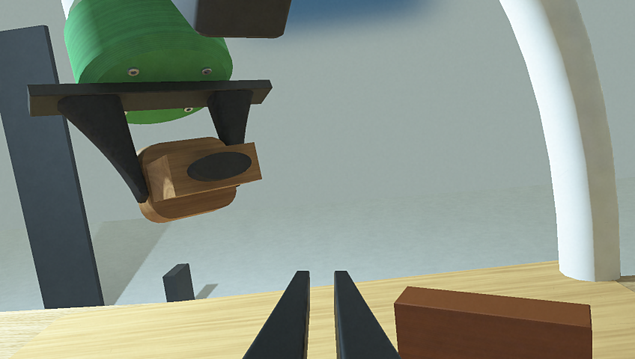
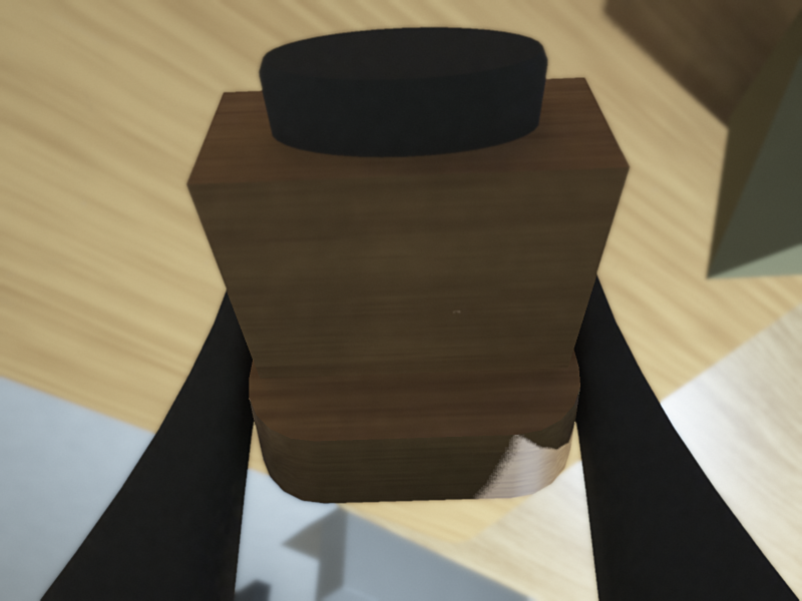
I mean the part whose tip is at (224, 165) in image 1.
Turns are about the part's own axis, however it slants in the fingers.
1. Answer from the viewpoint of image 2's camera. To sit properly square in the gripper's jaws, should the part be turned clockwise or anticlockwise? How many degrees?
Clockwise, 2 degrees
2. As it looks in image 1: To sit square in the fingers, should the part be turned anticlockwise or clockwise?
Clockwise
